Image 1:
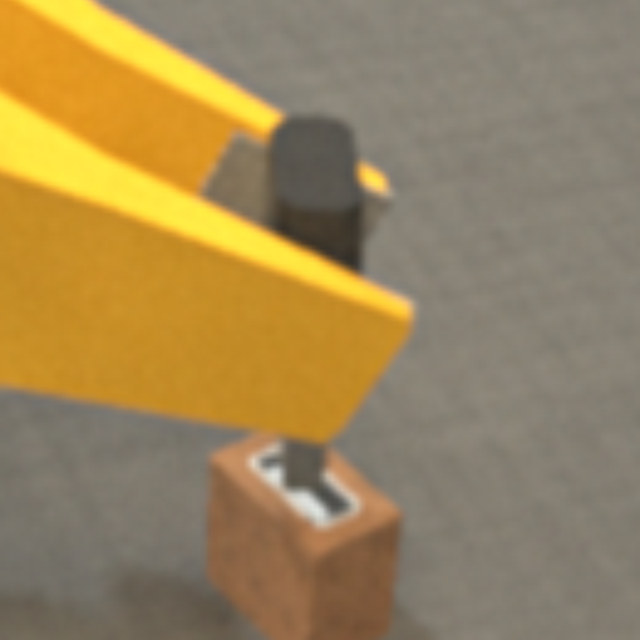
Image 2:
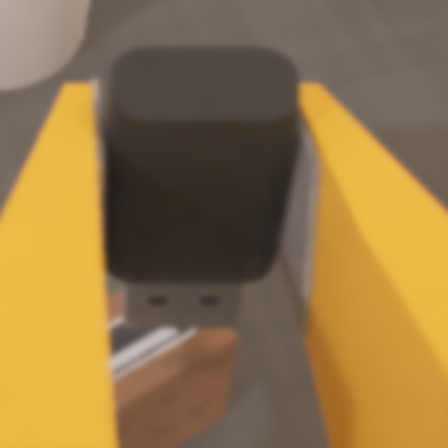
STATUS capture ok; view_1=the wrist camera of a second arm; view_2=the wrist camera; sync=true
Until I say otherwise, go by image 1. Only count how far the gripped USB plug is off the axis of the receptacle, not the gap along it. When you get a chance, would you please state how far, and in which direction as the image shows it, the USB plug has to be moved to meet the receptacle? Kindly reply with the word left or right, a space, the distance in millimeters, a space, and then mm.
right 0.8 mm
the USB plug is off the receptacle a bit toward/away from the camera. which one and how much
toward, 4.5 mm
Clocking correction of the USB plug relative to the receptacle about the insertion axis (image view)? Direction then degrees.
CCW 33 deg
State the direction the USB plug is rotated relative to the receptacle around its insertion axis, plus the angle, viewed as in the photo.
clockwise, 33°
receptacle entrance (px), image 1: (305, 484)
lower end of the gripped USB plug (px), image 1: (299, 455)
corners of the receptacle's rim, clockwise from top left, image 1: (252, 461), (289, 444), (358, 507), (321, 525)
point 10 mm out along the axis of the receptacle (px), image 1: (309, 414)
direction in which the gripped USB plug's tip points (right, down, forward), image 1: [0.04, 0.71, 0.70]
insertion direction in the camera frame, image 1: [0.04, 0.71, 0.70]
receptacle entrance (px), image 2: (134, 338)
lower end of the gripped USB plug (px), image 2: (179, 311)
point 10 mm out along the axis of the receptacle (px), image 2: (138, 290)
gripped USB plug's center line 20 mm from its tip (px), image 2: (191, 201)
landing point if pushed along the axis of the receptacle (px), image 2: (174, 349)
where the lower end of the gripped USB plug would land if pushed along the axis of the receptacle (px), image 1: (295, 511)
